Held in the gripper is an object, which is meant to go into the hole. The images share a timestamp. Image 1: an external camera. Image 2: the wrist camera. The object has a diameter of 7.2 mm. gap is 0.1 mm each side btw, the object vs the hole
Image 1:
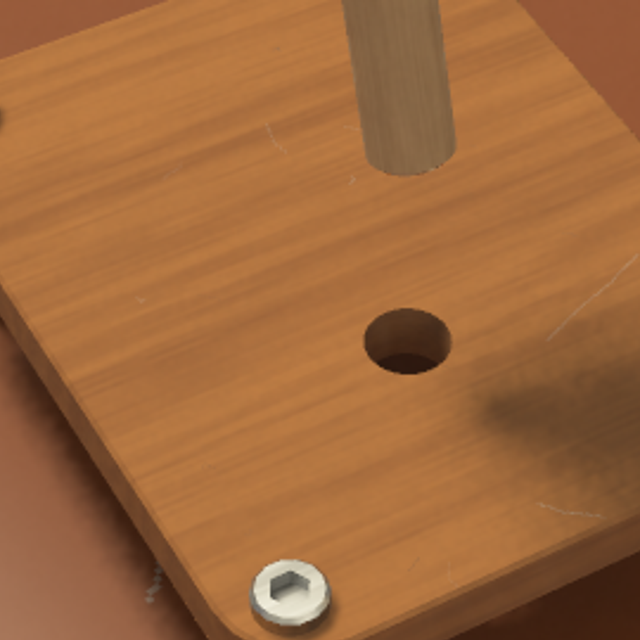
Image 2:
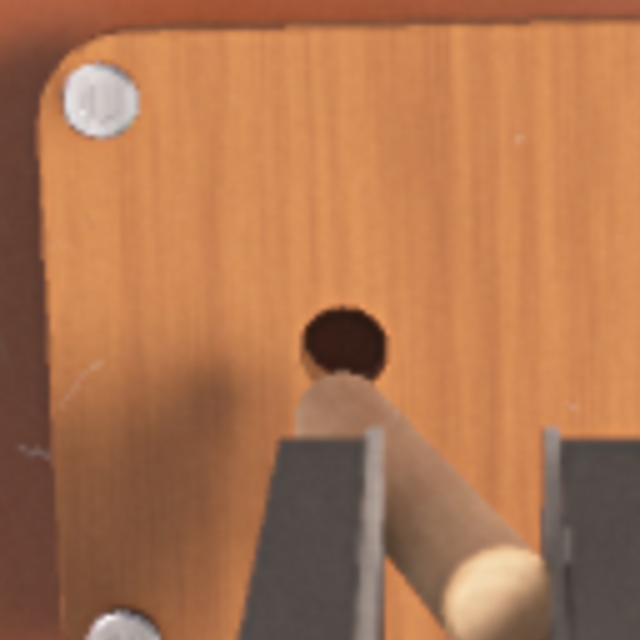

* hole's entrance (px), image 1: [407, 341]
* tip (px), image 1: [411, 153]
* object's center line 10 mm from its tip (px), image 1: [395, 41]
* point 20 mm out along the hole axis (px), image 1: [411, 170]
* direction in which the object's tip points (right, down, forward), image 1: [0.10, 0.74, 0.66]
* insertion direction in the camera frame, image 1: [-0.04, 0.60, 0.80]
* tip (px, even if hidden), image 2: [339, 417]
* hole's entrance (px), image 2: [343, 349]
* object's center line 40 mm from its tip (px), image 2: [464, 562]
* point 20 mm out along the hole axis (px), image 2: [332, 410]
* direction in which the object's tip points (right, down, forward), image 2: [-0.25, -0.14, 0.96]
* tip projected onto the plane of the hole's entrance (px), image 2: [350, 353]
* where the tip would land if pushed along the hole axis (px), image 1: [407, 335]
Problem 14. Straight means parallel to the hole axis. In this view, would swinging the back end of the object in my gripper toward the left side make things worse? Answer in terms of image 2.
No
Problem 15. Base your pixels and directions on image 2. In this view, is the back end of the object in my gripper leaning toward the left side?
No
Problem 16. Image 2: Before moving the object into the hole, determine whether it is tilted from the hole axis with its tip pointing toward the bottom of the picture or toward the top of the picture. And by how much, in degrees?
down, 1.3°
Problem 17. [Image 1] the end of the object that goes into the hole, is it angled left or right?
right
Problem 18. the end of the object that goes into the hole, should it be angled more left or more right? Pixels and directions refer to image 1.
left
